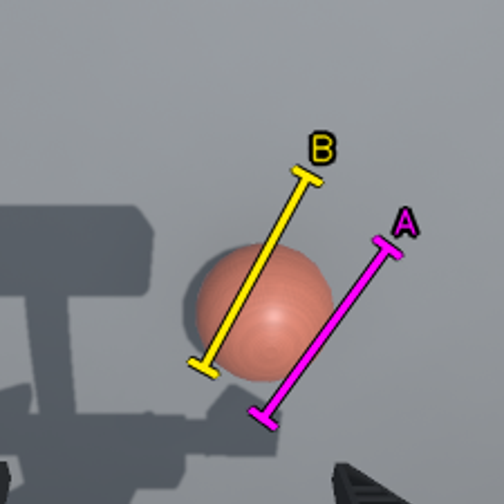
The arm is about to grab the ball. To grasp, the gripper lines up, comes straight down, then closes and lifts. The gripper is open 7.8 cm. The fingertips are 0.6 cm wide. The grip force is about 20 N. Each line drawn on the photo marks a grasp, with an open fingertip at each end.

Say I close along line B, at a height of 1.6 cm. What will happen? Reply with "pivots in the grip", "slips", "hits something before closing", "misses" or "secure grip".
secure grip
